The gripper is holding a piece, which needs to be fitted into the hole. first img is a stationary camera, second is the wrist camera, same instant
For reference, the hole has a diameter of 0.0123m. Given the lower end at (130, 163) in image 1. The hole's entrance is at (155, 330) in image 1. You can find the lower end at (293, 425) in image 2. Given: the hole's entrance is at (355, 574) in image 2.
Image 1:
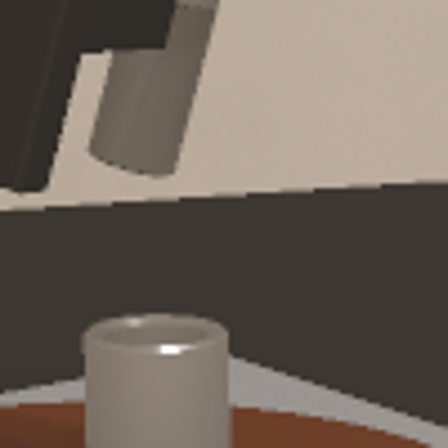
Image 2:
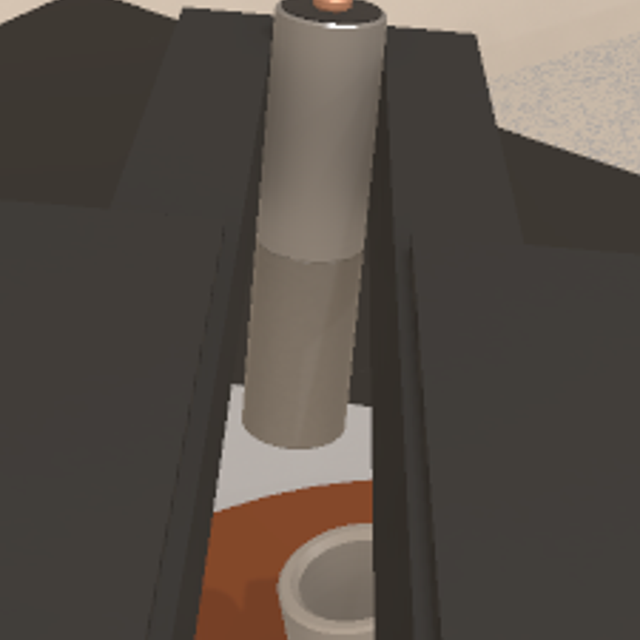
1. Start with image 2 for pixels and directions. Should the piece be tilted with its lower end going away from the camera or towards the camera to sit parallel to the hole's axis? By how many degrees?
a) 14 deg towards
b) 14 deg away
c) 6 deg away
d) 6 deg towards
c
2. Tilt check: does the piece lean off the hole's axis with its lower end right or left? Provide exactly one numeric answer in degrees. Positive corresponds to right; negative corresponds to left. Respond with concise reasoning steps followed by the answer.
Lower end at (293, 425)
30 mm back along its center line: (318, 148)
If it were straight, that would be at (242, 168)
The difference has a component of 79.2 px right
At about 10.61 px/mm, that's 79.2 / 10.61 = 7.5 mm
Its rear end leans asin(7.5 / 30) = 14° that way, so its lower end points left
So: -14
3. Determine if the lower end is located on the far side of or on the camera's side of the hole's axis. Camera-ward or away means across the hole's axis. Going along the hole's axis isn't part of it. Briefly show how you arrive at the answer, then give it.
Image 2: lower end at (293, 425), hole at (355, 574)
Image 1: lower end at (130, 163), hole at (155, 330)
Let g be the gap along the axis, d the offset away from image 2's camera, and s the offset to the right in image 2
s ≈ -3.4 mm
In image 2 it looks 15.5 mm out along the axis: 0.75 g + 0.66 d + 0.01 s = 15.5
In image 1 it looks 19.3 mm out along the axis: 0.97 g + 0.22 d - 0.09 s = 19.3
Solving: g = 19.2 mm, d = 1.7 mm
So: far side
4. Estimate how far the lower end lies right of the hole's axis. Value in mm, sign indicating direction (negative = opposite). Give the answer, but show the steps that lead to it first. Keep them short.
Lower end at (293, 425), hole at (355, 574)
Gap along the axis ≈ 19.1 mm
Pushed straight in, it lands at (321, 569)
Its miss has a component of 32.1 px left
Scale that way ≈ 9.48 px/mm
Offset = 32.1 / 9.48 = 3.4 mm
So: -3.4
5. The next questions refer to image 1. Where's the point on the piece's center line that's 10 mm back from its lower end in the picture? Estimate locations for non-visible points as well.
(151, 81)
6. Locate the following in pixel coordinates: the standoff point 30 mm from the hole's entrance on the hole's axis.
(149, 75)
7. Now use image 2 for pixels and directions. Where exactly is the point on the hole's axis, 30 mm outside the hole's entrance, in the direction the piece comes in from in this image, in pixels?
(311, 340)
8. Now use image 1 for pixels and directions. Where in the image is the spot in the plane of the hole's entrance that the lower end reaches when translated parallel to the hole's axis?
(134, 325)
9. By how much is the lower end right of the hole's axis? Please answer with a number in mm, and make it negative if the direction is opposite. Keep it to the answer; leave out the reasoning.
-2.5
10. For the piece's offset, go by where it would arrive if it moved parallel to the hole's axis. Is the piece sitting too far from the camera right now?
Yes
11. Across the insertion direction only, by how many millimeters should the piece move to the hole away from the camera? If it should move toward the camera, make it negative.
-2.9 mm
